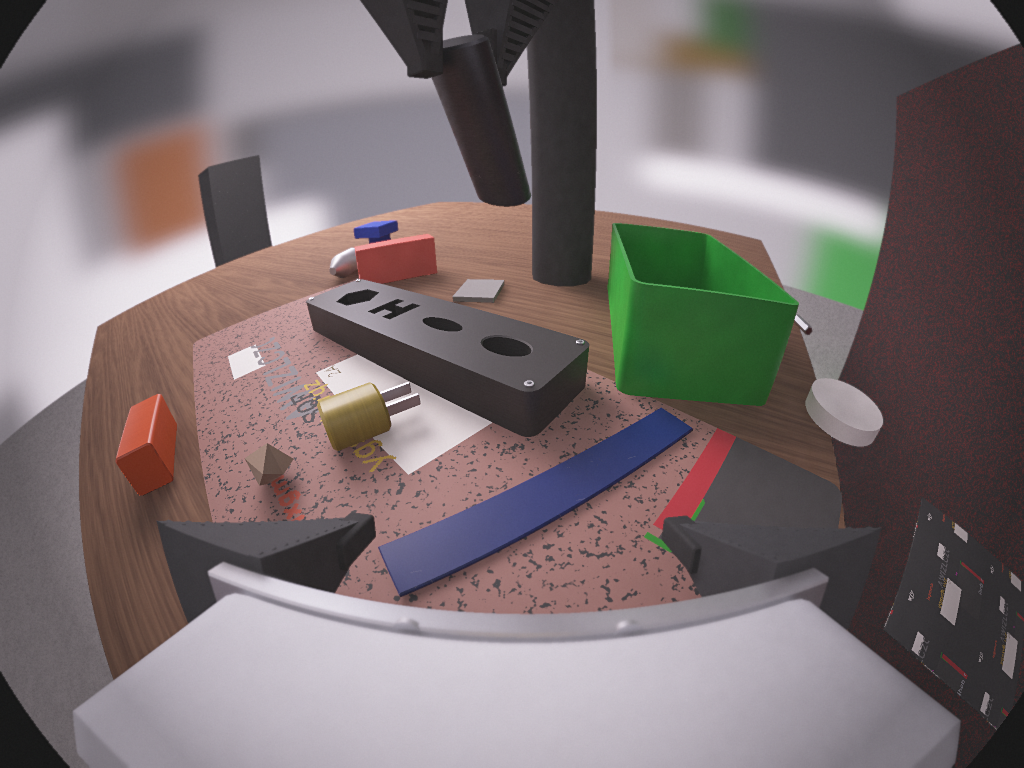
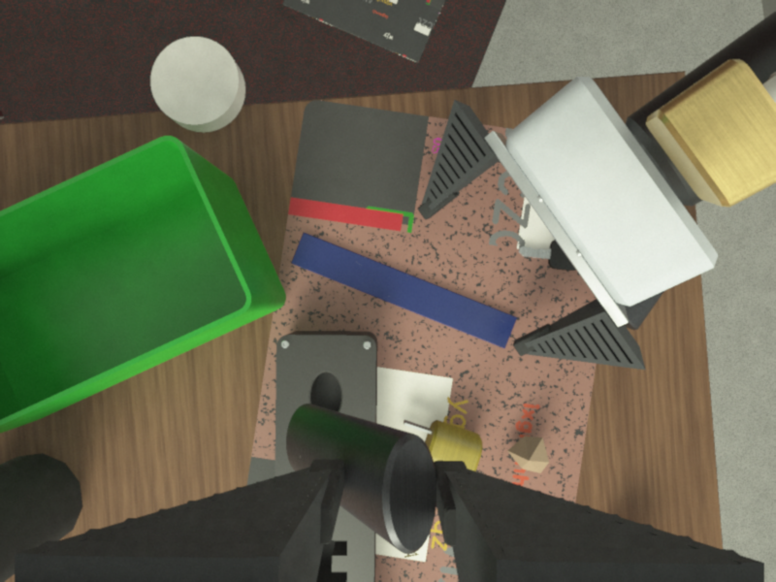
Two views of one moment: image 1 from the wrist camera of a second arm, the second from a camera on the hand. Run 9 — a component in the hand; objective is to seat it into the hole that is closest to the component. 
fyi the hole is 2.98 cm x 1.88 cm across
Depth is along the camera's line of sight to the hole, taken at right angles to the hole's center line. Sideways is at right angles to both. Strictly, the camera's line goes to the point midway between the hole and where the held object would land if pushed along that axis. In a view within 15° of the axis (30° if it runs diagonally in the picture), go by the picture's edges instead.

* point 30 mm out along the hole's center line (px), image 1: [504, 292]
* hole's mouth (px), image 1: [506, 345]

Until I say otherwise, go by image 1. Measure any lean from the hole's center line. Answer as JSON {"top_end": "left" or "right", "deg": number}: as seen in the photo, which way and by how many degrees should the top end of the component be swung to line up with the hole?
{"top_end": "right", "deg": 12.9}
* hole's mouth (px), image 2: [325, 397]
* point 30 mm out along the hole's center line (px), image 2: [316, 412]
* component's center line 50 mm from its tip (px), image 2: [367, 469]
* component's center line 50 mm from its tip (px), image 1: [471, 96]

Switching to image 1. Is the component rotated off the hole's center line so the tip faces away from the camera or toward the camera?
away

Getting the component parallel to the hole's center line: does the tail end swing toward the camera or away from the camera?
away
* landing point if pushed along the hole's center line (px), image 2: [334, 389]
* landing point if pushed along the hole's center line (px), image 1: [507, 351]
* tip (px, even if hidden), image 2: [305, 438]
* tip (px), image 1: [504, 196]
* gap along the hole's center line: 78 mm

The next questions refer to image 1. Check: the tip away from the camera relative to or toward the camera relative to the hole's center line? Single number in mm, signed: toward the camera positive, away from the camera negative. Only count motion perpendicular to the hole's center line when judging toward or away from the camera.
7

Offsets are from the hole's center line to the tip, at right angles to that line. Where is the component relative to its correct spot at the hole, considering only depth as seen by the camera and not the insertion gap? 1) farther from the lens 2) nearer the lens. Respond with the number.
2
